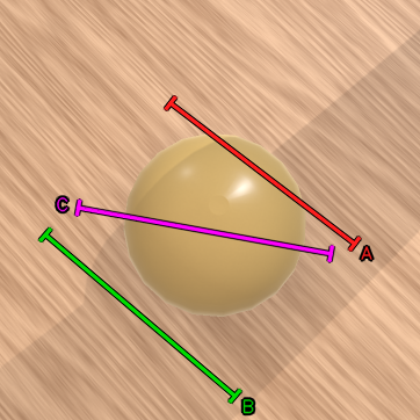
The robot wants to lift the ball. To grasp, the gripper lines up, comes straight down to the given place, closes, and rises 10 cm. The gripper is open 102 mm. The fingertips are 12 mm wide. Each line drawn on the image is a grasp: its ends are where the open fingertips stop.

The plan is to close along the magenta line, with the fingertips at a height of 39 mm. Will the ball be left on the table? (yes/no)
no
